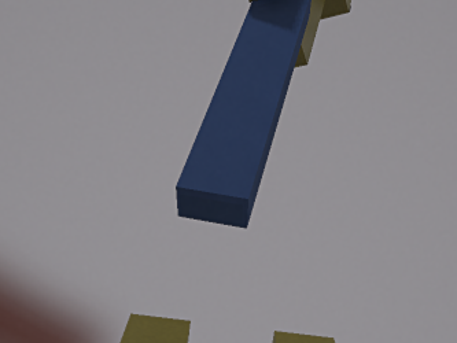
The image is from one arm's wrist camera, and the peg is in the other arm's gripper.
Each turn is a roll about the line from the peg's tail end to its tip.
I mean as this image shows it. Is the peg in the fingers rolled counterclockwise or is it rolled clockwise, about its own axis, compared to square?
Clockwise
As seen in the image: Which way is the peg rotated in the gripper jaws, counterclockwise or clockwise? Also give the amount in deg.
Clockwise, 22.2°
